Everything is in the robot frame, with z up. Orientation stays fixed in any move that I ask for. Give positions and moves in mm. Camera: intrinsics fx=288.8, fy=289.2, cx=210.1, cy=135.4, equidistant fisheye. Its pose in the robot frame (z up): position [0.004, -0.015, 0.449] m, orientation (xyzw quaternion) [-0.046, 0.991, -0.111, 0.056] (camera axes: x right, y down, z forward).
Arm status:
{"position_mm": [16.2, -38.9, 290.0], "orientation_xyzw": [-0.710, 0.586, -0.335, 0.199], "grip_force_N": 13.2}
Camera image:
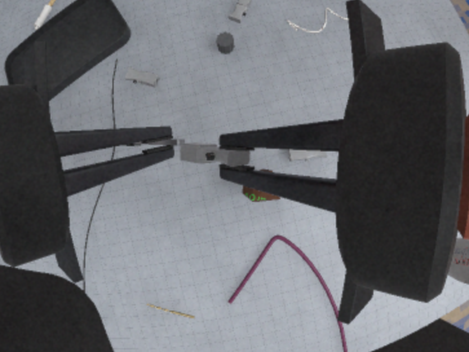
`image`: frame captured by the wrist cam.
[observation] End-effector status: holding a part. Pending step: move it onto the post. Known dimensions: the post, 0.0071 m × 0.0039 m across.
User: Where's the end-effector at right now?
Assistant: [16.2, -38.9, 290.0]

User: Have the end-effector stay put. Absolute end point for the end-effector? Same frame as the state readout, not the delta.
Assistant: [16.2, -38.9, 290.0]

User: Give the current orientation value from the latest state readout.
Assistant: [-0.710, 0.586, -0.335, 0.199]
